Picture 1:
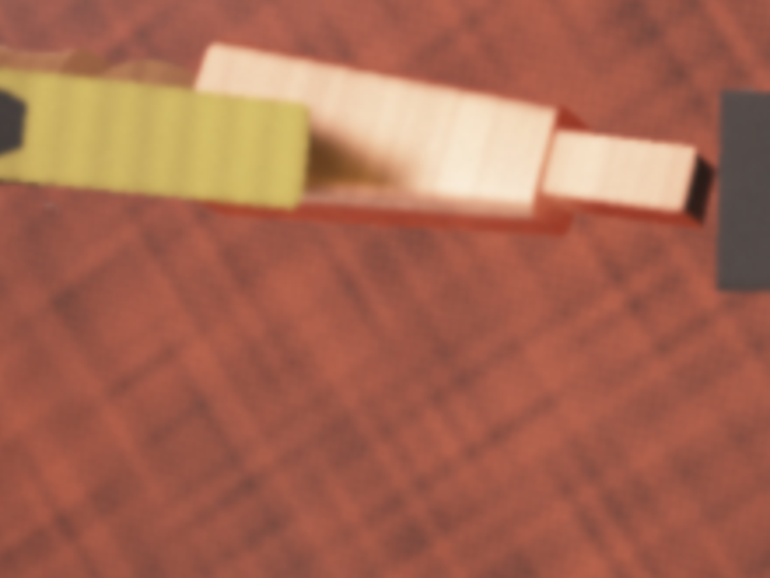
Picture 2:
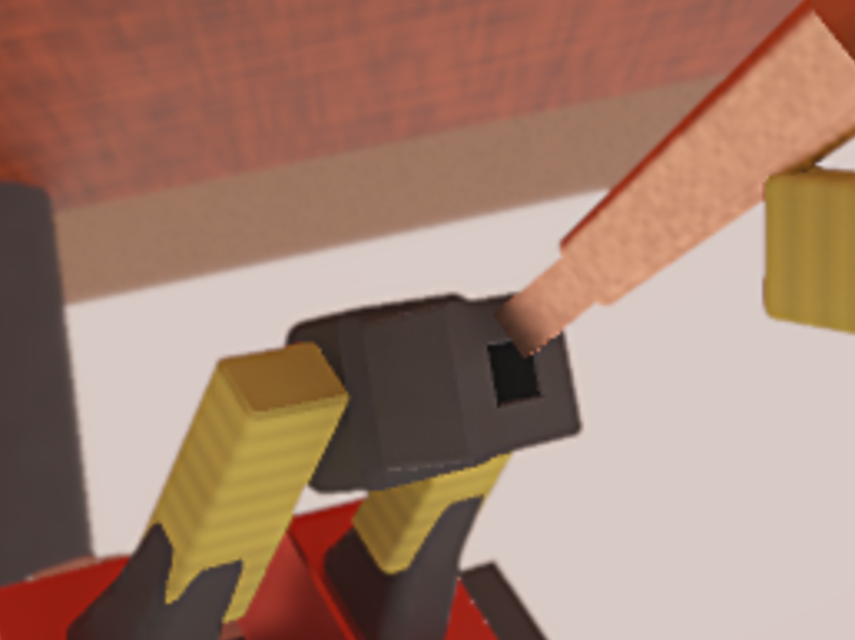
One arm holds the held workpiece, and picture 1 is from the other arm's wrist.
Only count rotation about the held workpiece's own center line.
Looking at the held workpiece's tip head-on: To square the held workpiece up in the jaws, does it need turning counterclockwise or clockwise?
Counterclockwise
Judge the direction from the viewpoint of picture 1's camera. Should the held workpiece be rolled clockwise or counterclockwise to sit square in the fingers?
Counterclockwise
